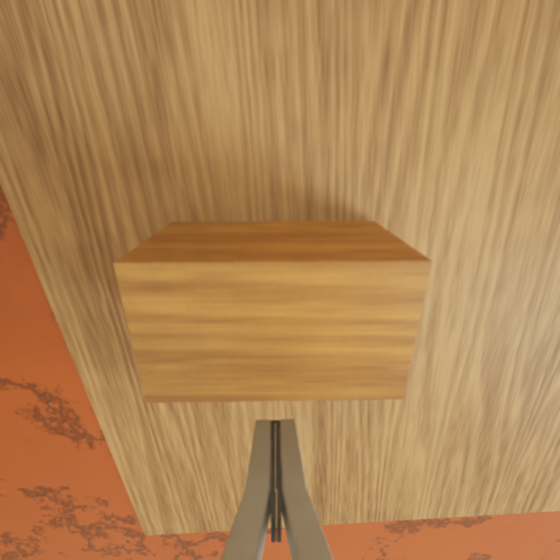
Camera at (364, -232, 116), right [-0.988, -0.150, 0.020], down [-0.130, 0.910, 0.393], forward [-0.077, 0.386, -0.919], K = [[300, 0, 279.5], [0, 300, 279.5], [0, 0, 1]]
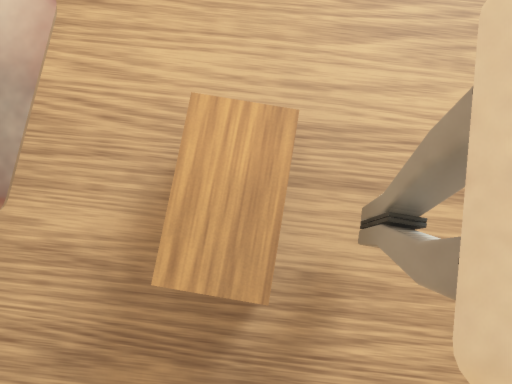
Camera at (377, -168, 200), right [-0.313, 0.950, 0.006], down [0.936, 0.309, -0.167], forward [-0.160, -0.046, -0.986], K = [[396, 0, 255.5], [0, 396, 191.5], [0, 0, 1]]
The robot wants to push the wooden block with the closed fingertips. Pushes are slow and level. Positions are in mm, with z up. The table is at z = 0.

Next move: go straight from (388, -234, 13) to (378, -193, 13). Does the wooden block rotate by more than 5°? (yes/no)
yes
